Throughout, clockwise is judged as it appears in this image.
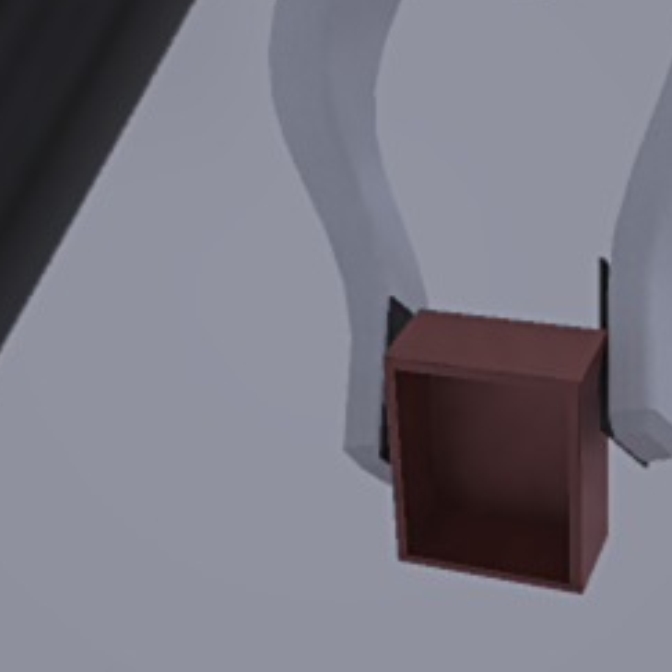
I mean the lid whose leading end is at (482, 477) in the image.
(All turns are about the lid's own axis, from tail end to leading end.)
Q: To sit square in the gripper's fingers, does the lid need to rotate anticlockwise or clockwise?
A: anticlockwise
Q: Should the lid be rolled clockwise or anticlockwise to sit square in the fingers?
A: anticlockwise
